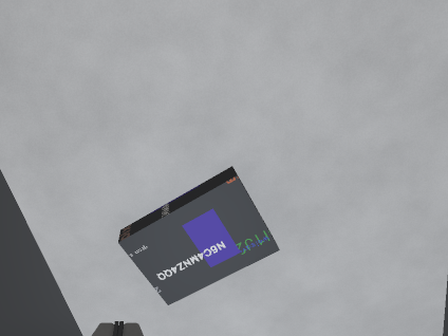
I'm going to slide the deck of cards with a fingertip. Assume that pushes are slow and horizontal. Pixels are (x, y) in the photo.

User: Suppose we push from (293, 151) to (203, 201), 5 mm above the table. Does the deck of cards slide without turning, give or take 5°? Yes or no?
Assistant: No

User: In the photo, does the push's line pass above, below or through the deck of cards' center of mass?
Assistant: Above it
